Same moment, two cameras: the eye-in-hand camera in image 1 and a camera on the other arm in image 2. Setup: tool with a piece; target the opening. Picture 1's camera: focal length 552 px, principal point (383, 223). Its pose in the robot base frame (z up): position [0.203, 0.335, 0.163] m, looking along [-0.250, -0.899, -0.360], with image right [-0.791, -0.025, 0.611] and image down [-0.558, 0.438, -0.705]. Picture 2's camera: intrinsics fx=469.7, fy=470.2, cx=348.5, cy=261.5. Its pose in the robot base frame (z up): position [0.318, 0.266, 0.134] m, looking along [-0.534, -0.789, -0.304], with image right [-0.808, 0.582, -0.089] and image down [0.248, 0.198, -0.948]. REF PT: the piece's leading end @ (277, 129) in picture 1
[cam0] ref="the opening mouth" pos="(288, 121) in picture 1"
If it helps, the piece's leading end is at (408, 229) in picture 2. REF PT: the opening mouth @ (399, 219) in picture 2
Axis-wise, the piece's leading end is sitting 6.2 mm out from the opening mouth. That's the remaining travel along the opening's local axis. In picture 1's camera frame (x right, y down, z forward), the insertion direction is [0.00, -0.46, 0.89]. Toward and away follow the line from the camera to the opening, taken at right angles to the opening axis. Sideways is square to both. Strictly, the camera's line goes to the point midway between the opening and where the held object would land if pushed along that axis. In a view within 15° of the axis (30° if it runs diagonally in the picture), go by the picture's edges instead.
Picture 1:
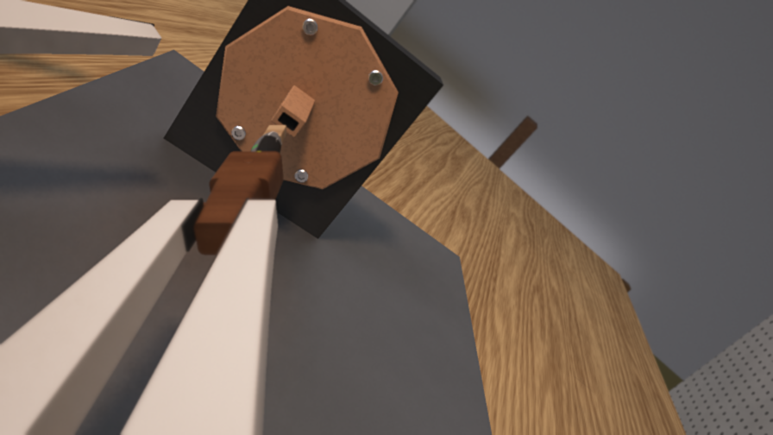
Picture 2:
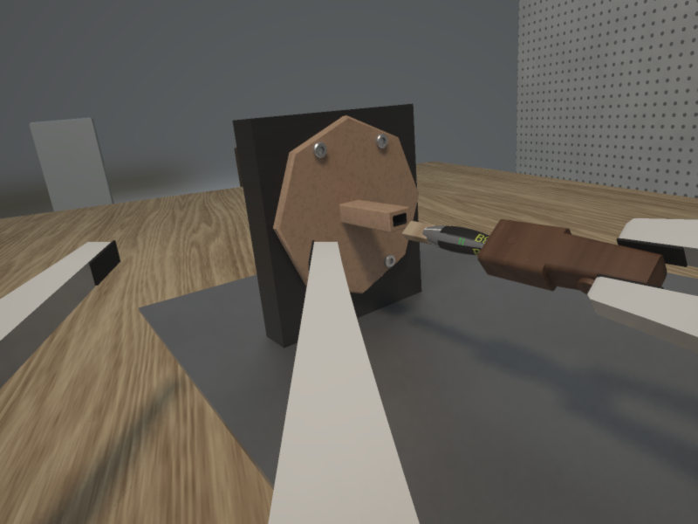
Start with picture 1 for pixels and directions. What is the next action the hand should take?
Turn the piece 38 degrees clockwise, as seen from its tail end. Shift the piece 1.9 mm right and 2.6 mm to the near side. Then slide it straight in.
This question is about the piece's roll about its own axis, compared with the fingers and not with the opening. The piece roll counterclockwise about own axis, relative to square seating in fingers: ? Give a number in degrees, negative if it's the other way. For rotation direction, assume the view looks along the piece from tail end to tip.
0
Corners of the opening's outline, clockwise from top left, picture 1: (283, 111), (299, 122), (293, 131), (276, 120)
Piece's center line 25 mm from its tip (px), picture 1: (265, 152)
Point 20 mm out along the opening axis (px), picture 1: (279, 138)
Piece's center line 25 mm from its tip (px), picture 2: (460, 240)
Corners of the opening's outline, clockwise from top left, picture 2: (392, 216), (406, 212), (407, 223), (393, 227)
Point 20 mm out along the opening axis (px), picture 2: (438, 226)
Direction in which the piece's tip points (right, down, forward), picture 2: [-0.61, -0.19, 0.77]
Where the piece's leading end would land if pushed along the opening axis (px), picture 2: (397, 227)
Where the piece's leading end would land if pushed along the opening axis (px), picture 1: (280, 124)
